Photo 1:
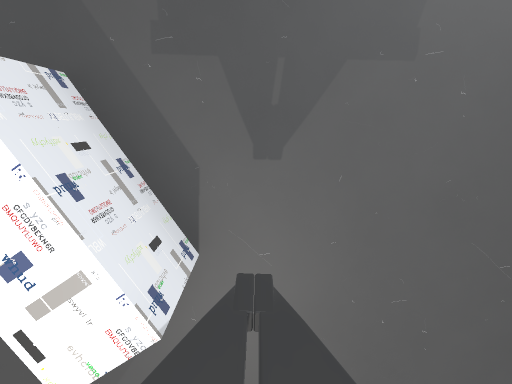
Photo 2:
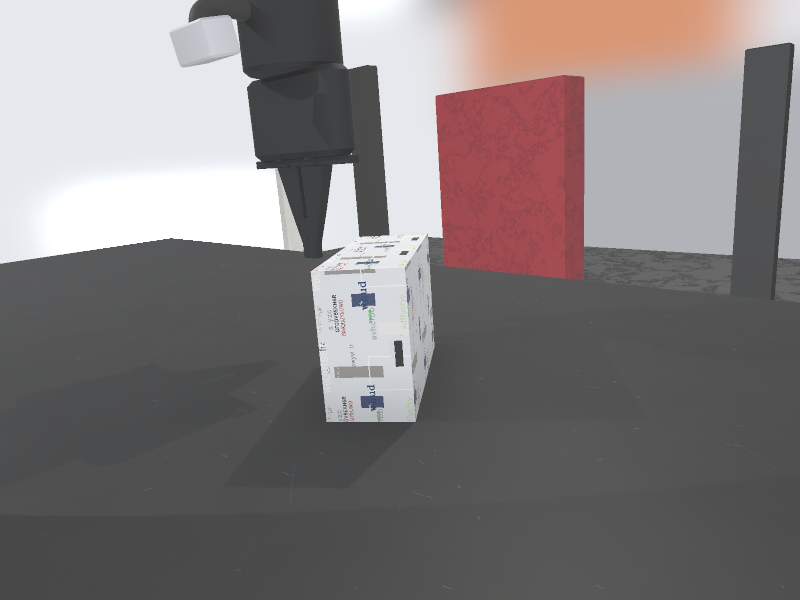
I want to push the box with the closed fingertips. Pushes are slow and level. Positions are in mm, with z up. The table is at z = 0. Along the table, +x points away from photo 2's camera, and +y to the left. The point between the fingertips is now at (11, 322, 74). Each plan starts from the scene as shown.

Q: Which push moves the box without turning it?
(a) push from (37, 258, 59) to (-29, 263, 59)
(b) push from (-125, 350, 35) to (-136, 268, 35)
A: (a)

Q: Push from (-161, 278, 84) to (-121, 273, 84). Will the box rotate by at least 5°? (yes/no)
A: no

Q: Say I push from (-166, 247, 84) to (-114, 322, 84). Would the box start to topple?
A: No

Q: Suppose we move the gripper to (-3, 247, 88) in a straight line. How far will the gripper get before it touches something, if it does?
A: About 31 mm

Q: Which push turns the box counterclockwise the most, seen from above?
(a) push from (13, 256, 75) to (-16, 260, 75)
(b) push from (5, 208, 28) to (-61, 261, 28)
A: (b)

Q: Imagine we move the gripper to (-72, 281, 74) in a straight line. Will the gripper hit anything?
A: Yes
